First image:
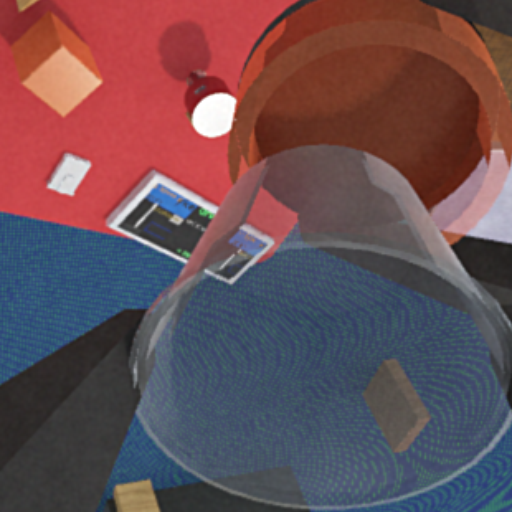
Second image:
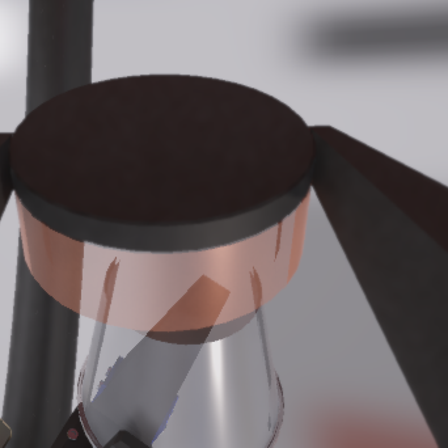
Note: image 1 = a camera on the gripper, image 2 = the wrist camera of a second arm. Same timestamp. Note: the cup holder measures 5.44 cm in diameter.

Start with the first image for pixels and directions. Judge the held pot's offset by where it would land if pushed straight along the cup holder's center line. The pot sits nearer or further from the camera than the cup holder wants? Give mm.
Further, 0.9 mm.
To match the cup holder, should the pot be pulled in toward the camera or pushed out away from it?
Pulled in
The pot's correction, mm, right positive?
10.9 mm
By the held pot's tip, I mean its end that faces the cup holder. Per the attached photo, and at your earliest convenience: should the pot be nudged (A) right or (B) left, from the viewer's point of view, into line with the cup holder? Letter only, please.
A
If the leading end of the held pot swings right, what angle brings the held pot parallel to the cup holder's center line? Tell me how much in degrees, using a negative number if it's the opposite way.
0.5
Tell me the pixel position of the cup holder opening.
[367, 162]
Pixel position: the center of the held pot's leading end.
[319, 237]
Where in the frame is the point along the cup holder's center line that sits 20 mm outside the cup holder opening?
[372, 212]
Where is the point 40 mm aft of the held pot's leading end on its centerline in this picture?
[320, 381]
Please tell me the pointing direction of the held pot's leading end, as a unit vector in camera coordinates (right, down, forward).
[0.07, -0.67, 0.74]
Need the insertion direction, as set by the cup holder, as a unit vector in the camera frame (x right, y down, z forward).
[0.07, -0.68, 0.73]
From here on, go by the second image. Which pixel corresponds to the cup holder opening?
[160, 225]
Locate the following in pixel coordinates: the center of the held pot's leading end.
[182, 282]
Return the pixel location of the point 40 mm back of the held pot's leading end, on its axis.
[179, 382]
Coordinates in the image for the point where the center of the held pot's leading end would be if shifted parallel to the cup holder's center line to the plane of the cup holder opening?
[182, 201]
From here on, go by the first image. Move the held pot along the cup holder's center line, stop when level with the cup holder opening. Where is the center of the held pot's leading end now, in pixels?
[319, 168]
